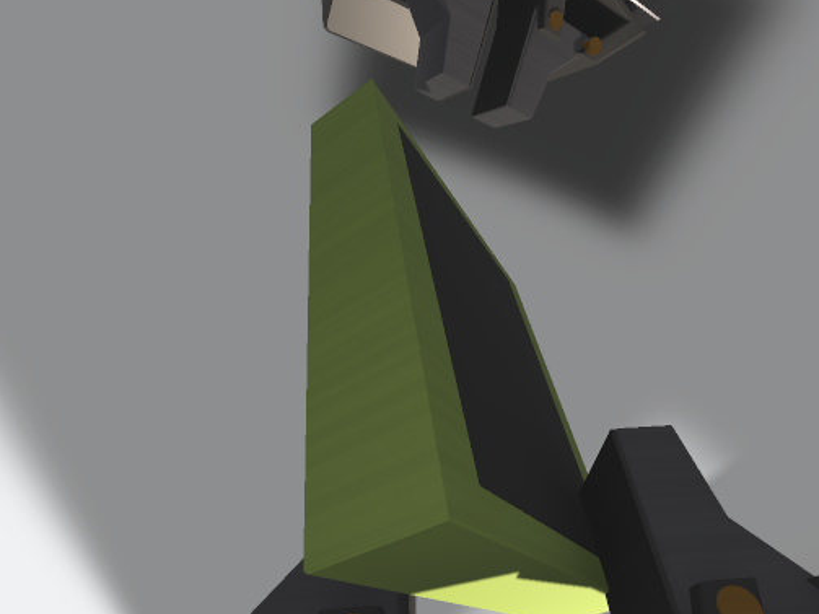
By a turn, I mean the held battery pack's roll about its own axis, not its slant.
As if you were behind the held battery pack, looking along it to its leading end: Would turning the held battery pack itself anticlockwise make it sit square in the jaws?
no

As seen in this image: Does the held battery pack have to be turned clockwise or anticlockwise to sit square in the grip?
clockwise

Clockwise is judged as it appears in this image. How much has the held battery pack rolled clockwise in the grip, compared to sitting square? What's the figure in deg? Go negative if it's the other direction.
-31.0

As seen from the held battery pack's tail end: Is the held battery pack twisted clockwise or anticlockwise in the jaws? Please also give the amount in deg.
31.0° anticlockwise
